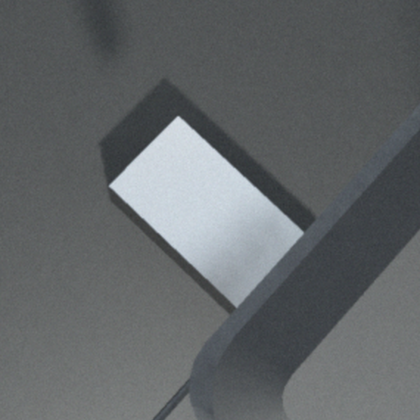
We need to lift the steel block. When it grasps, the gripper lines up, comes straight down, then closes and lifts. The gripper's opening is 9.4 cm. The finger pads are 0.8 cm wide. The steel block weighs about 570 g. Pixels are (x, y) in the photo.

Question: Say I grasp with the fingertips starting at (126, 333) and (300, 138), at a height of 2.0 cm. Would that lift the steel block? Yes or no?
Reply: Yes
